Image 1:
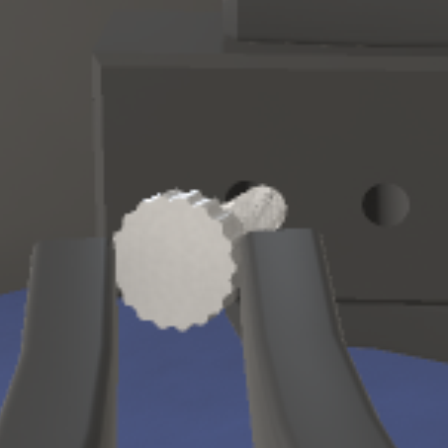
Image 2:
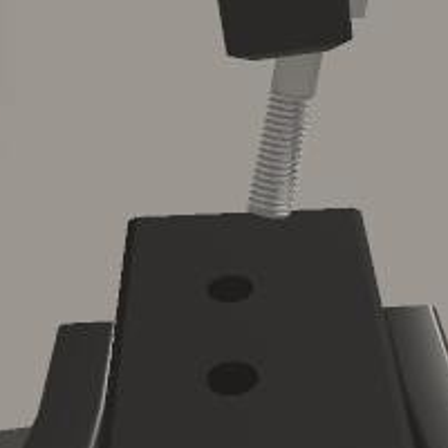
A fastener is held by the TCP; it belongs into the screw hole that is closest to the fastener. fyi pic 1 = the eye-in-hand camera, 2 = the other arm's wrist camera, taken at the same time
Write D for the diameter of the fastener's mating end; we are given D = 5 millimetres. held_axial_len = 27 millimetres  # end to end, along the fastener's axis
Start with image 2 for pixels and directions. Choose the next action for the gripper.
Swing the fastener's tail end 12 degrees left and 16 degrees to the near side, pivoting on its leading end. Move the fastener 4.5 mm left and 2.5 mm to the far side. Then guide it straight in.
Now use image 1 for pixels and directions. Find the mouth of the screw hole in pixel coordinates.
[248, 202]
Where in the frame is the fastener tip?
[264, 208]
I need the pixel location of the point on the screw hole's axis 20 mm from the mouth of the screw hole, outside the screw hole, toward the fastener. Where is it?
[234, 283]
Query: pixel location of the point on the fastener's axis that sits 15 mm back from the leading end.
[216, 237]
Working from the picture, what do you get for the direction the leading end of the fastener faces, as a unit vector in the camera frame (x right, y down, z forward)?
[0.31, 0.01, 0.95]
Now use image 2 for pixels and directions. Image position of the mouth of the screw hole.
[230, 288]
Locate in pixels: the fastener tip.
[268, 211]
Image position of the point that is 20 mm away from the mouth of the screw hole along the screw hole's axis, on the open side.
[225, 133]
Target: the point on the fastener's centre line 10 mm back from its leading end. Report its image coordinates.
[286, 123]
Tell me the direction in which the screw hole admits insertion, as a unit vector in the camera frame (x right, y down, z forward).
[-0.01, 0.92, 0.39]
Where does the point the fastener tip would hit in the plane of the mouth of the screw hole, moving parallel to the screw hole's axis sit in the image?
[269, 300]
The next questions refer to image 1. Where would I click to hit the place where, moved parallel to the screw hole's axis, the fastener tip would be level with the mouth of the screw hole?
[270, 166]
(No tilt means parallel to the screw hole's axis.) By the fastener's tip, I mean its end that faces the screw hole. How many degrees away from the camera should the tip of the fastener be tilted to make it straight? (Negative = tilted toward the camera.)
-11°
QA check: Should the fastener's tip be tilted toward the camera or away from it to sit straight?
The tip should be tilted 11° toward the camera.
